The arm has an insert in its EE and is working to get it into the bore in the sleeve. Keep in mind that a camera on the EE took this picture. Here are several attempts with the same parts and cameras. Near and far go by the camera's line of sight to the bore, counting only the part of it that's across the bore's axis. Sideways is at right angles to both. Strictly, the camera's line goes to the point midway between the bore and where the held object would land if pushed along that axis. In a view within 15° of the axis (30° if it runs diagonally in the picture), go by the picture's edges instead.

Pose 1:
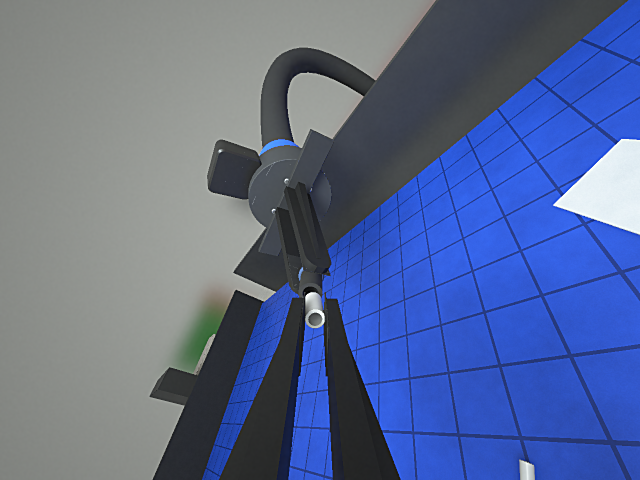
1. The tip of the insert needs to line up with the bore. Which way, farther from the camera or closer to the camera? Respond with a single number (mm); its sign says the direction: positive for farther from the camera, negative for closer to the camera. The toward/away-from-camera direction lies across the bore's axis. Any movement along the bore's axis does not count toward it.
2.7
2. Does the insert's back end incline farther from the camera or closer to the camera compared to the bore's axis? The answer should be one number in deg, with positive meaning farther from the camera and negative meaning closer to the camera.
-10
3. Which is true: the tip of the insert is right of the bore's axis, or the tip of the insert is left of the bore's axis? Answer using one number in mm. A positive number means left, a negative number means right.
-1.6
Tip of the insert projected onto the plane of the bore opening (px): (313, 289)
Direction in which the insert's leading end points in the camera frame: [-0.08, -0.16, 0.98]

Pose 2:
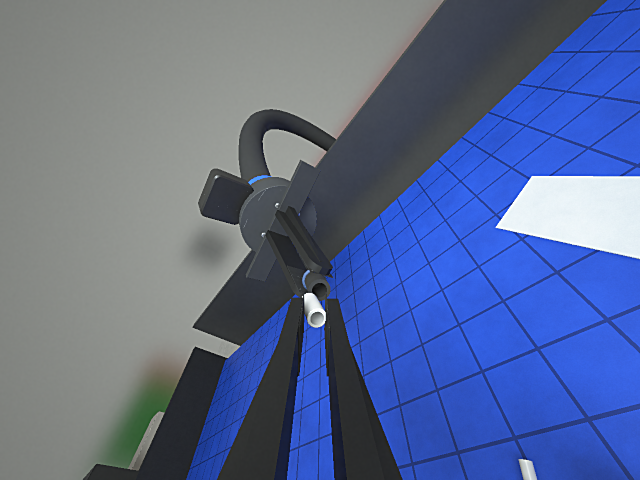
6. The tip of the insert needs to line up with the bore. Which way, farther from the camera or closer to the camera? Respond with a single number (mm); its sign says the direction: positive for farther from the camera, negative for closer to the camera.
4.3
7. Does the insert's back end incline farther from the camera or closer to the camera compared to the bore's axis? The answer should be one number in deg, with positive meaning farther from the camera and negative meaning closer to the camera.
1
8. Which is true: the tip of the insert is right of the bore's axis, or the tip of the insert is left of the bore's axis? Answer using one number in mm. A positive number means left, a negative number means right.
8.0
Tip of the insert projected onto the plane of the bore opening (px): (305, 289)
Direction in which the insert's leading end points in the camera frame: [-0.22, -0.12, 0.97]

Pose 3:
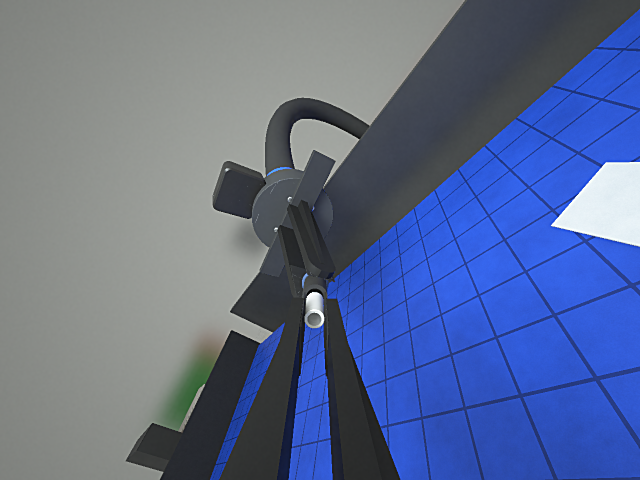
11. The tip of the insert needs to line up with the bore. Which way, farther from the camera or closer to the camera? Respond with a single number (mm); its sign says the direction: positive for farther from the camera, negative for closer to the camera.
-0.1
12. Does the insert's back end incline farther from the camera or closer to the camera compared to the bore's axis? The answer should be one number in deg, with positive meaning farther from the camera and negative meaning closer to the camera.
0
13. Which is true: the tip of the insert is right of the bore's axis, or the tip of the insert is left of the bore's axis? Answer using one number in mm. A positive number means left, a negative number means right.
-0.1
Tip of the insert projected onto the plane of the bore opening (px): (314, 296)
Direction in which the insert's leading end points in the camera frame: [-0.01, -0.16, 0.99]

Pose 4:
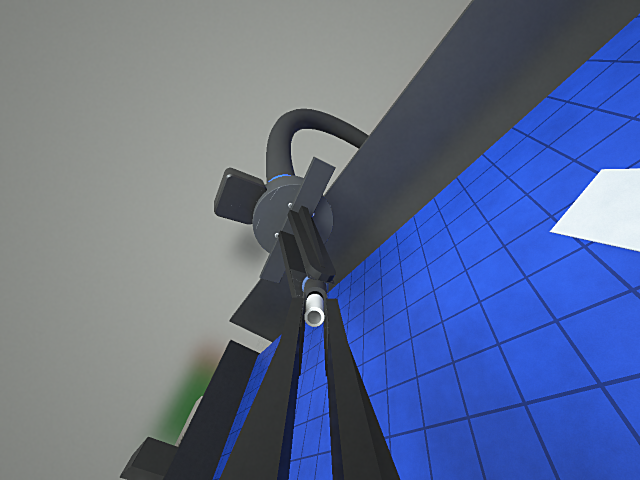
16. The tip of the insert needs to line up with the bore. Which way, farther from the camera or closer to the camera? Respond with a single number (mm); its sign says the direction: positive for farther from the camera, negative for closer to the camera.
0.1
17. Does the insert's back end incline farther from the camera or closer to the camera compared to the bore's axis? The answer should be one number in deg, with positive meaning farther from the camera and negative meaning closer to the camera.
-3
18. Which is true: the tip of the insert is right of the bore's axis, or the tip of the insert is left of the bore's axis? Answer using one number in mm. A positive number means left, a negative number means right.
0.0
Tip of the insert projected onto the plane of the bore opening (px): (315, 298)
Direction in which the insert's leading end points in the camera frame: [-0.01, -0.07, 1.00]

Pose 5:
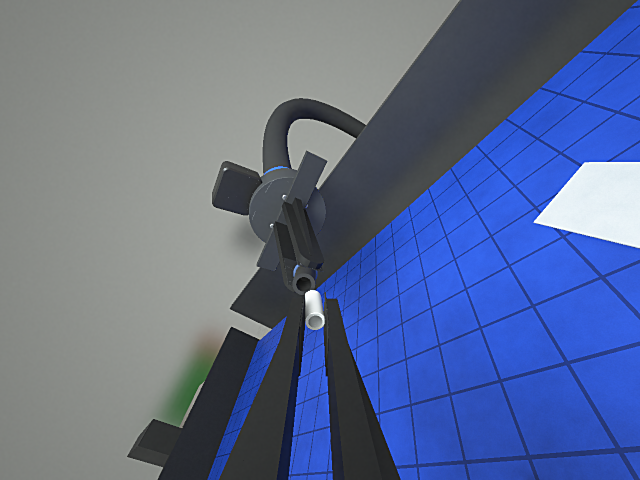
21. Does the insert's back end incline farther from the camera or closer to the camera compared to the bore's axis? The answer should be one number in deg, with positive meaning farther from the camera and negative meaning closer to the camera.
6
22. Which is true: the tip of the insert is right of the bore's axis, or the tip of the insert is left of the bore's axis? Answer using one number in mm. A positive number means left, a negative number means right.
-5.8
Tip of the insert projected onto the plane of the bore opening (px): (313, 284)
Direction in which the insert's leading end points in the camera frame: [-0.09, -0.28, 0.96]
